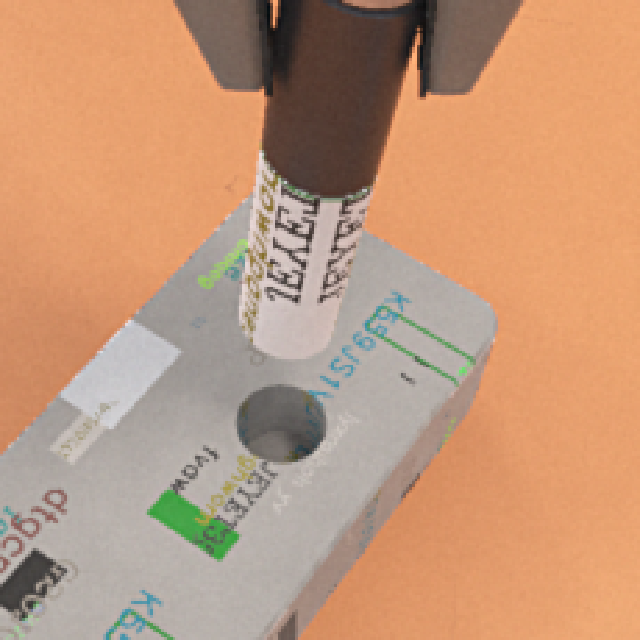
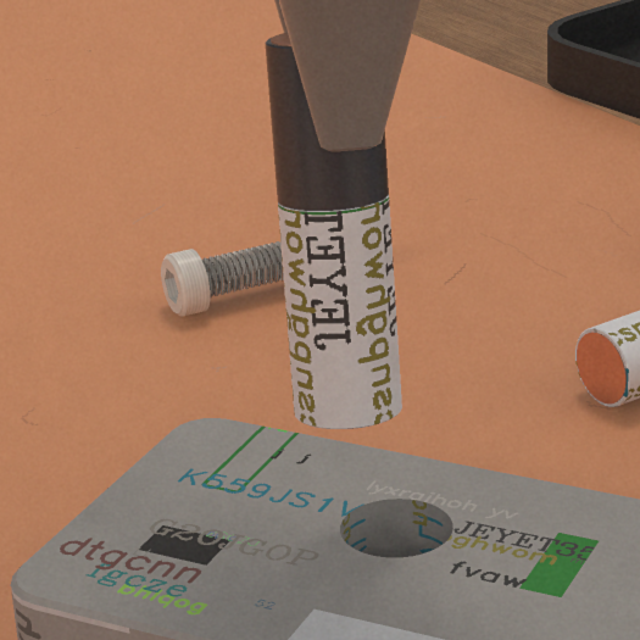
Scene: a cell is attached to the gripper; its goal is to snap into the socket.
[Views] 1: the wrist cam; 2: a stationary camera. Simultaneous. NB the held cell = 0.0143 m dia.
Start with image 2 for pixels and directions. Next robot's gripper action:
Swing the cell's upper end 8° nearer to the camera, pivoting on its lower end. Move the cell 5.8 mm to the right. Then guide it straight in.

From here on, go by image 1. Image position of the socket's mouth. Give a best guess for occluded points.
[281, 423]

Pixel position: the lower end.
[286, 321]

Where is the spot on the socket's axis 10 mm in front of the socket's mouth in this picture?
[280, 386]

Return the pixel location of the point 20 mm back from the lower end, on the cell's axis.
[308, 213]

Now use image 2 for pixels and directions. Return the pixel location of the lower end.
[348, 412]

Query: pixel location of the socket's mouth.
[396, 527]

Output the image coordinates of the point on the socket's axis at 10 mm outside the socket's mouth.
[394, 463]

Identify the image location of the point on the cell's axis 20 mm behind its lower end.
[338, 266]

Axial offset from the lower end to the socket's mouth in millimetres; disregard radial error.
18.0 mm

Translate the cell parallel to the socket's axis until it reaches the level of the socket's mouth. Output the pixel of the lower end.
[353, 529]

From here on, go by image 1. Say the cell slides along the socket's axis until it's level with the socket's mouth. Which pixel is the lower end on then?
[287, 394]

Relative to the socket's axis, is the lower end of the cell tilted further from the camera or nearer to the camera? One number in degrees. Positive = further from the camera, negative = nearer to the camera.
0

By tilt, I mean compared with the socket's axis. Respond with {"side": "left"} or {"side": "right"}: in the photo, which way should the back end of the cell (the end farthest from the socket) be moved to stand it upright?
{"side": "left"}

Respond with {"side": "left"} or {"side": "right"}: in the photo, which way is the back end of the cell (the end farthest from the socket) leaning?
{"side": "right"}
